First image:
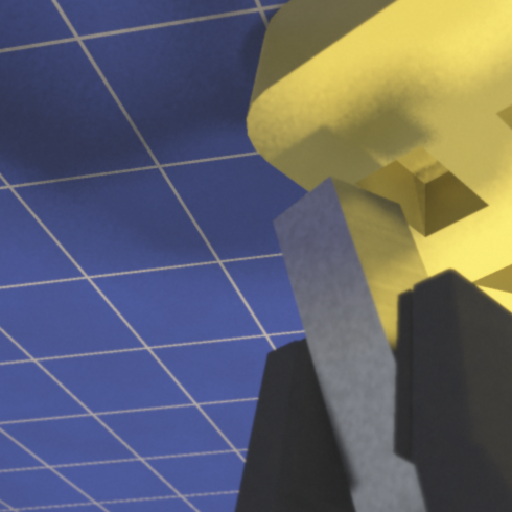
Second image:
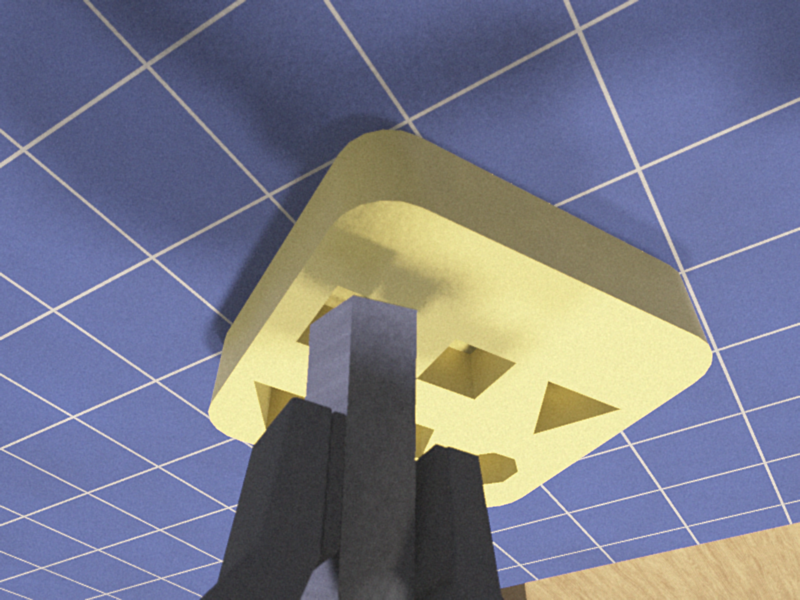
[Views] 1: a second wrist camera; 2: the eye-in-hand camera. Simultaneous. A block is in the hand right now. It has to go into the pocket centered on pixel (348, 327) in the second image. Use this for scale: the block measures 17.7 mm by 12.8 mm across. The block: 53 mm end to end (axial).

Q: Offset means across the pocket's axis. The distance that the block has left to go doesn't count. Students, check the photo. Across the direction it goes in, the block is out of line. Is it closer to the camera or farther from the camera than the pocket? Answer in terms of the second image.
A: Closer
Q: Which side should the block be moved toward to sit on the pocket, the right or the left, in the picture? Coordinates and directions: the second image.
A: left
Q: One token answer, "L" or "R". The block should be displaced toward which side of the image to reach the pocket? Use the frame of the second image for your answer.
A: L
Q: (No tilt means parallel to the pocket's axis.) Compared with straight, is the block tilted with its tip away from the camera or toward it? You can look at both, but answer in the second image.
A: It's tilted with its tip toward the camera.
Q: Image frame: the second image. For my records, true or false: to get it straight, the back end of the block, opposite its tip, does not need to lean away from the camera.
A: True
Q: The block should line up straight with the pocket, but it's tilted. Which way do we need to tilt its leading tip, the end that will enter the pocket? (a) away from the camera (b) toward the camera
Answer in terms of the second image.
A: a
